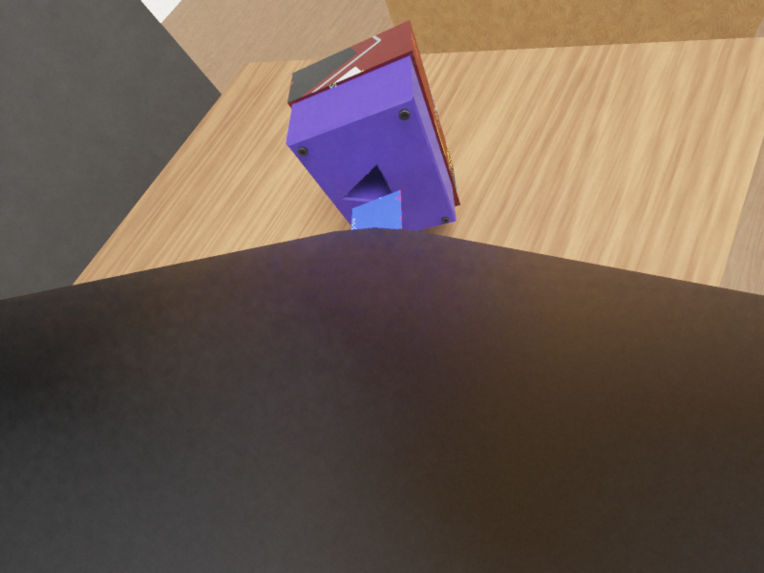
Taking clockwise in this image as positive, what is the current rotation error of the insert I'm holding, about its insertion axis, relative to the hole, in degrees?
+23°
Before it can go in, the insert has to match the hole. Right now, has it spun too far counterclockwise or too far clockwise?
clockwise
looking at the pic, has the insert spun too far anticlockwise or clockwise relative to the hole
clockwise
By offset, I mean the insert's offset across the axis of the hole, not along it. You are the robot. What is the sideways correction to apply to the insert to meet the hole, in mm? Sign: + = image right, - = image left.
-5.4 mm
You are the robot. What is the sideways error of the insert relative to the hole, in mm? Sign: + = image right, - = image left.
+5.4 mm
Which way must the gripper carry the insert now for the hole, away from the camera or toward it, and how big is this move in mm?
Away from the camera, 1.4 mm.
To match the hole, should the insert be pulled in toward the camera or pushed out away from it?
Pushed out
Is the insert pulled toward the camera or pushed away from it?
pulled
